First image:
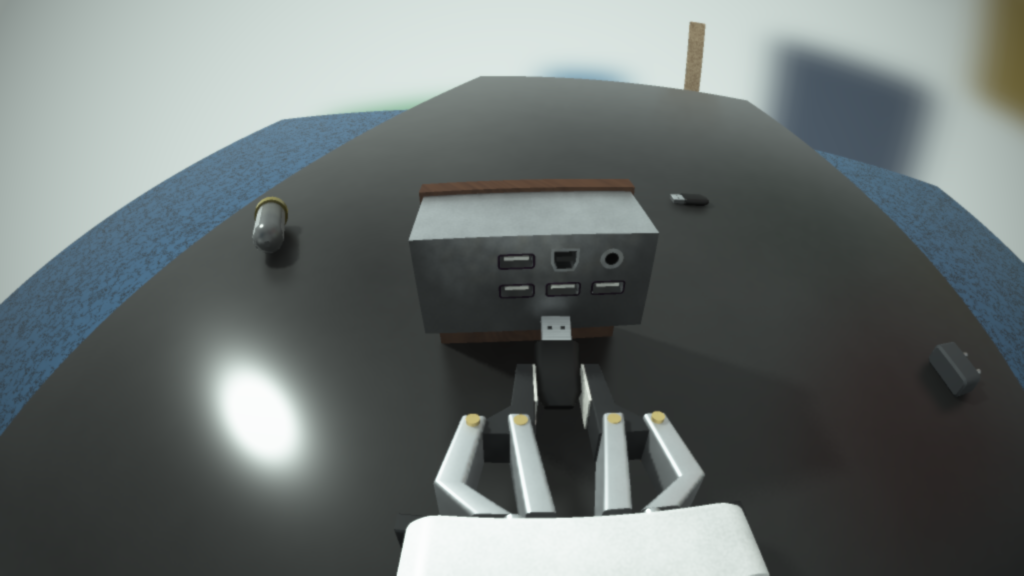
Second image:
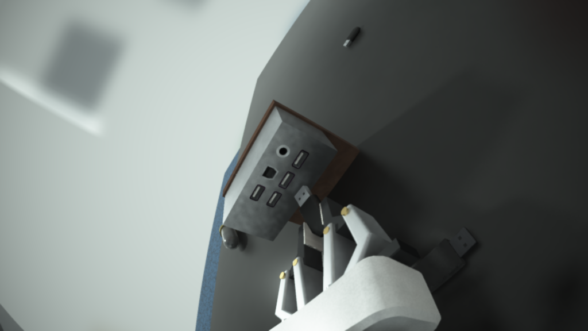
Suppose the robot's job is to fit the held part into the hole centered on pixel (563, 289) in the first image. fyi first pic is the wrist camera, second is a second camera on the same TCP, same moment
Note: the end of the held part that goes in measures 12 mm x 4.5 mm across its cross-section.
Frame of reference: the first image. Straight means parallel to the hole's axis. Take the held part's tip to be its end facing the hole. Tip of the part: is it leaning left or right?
Right.
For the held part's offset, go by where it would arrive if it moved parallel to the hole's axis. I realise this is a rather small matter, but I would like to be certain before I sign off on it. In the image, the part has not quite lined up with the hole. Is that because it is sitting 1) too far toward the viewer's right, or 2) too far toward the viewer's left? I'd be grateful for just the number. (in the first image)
2
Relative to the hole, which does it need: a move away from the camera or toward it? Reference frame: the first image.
toward
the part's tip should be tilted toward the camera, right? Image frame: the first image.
no
